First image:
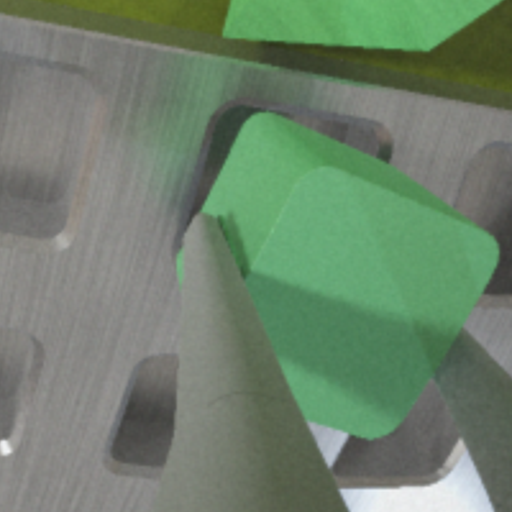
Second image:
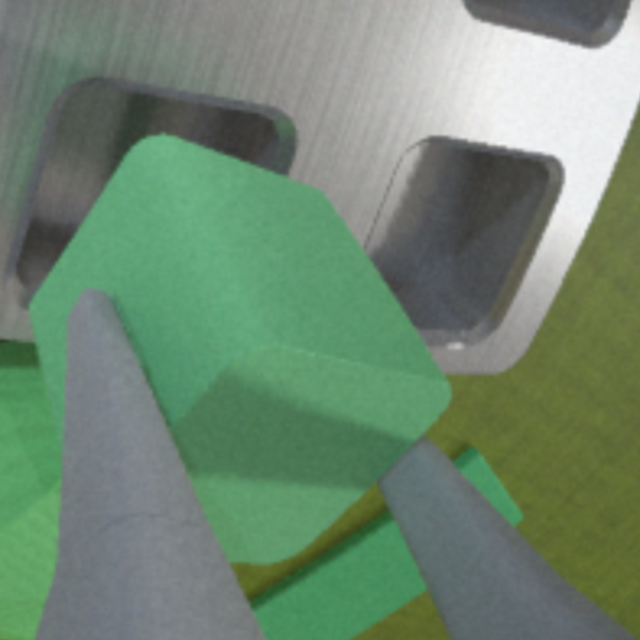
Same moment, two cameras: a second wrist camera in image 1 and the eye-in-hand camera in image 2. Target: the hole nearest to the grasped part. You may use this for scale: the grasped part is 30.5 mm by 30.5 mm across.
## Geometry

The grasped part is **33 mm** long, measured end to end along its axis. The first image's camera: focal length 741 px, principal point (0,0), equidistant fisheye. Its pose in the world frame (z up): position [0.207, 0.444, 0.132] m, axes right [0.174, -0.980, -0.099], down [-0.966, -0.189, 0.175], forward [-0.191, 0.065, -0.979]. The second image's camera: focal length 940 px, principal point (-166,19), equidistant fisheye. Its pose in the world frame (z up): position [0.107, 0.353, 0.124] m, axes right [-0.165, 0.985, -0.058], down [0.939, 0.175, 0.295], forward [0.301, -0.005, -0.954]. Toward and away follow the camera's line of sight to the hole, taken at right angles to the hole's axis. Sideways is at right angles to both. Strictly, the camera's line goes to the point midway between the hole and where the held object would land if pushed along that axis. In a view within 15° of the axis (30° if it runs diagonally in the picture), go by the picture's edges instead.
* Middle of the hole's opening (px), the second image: (152,214)
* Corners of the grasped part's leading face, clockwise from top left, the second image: (143,125), (339,195), (209,366), (17,319)
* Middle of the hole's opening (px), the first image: (284,203)
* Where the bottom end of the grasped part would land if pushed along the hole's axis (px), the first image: (277,198)
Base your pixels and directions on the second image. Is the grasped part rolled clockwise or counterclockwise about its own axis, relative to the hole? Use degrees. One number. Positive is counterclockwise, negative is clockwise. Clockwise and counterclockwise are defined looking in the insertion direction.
-12.2
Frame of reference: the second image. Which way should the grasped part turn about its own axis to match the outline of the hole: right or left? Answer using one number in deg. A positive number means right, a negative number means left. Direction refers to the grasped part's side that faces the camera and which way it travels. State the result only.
-12.2
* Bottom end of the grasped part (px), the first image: (293,226)
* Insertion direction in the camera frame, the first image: [0.10, -0.18, 0.98]
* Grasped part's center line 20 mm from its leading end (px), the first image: (326,273)
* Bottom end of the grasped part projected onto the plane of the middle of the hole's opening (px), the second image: (161,219)
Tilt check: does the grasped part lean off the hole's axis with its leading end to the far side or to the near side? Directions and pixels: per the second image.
Near side
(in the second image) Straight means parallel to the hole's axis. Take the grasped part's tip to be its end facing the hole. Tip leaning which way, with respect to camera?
Toward the camera.
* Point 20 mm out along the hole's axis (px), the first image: (317,260)
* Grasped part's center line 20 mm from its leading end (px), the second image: (232,376)
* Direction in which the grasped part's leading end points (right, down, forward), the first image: [0.14, -0.04, 0.99]
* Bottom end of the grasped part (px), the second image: (182,260)
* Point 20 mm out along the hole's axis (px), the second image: (193,298)
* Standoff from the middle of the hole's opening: 10.4 mm
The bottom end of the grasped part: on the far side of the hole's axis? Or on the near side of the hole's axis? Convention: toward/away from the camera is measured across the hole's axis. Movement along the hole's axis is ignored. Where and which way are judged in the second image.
Far side
